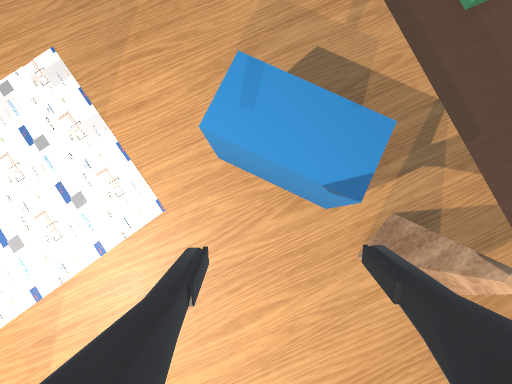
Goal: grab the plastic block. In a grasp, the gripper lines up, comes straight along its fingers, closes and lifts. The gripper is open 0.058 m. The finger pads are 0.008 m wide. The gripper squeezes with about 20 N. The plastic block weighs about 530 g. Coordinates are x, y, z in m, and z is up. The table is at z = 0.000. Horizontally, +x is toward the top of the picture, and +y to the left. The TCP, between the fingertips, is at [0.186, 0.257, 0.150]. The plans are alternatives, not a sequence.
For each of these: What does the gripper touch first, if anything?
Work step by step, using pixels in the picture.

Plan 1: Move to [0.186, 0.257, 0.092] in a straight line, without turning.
Path of the gripper's tip: [285, 254] to [275, 242]
Height above the table: 0.150 m to 0.092 m
Nothing is in the way.
Answer: Nothing

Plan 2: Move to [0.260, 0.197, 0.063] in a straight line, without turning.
Path of the gripper's tip: [285, 254] to [353, 136]
Height above the table: 0.150 m to 0.063 m
After 0.094 m, a finger hits the plastic block at [295, 161].
Answer: The plastic block

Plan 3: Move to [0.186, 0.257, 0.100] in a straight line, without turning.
Path of the gripper's tip: [285, 254] to [276, 243]
Height above the table: 0.150 m to 0.100 m
Nothing is in the way.
Answer: Nothing
